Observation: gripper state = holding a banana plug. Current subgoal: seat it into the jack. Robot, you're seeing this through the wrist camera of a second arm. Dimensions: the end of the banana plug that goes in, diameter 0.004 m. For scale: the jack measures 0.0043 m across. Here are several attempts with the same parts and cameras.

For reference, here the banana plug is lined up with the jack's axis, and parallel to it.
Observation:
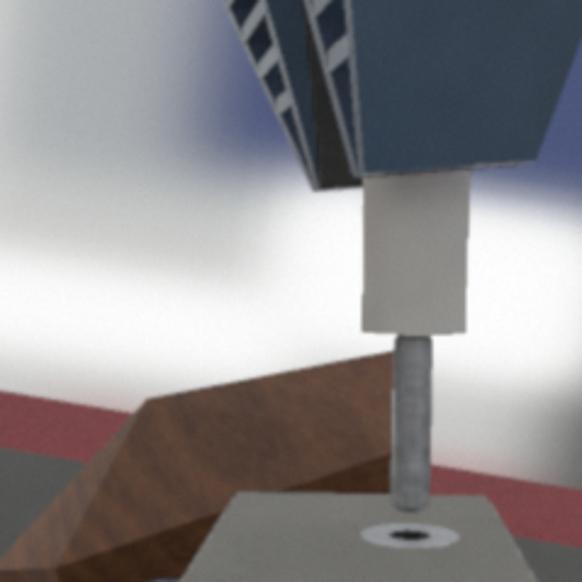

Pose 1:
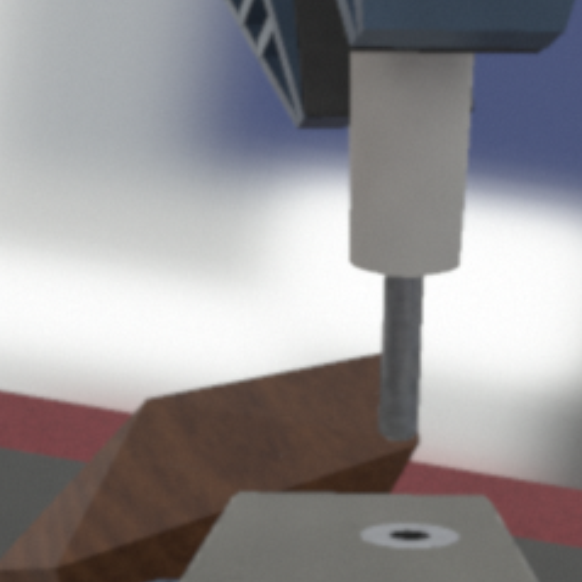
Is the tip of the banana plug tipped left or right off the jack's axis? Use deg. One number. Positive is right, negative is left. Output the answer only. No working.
-1
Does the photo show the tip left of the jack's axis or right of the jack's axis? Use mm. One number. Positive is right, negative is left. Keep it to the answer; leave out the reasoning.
-1.3
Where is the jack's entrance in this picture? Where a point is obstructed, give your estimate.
(409, 535)
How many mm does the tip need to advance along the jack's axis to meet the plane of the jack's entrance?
10.4 mm

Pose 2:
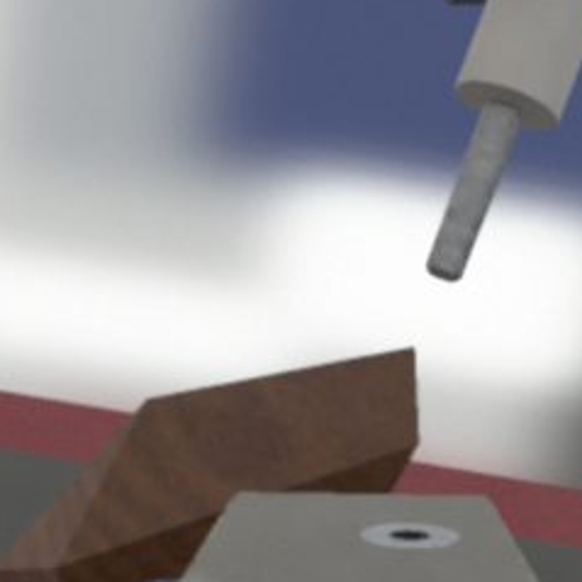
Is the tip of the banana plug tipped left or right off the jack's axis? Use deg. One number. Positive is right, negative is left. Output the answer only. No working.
-19
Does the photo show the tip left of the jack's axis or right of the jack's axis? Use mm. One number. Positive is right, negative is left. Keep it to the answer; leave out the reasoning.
2.6
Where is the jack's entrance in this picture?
(409, 535)
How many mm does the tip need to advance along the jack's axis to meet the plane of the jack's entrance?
26.2 mm
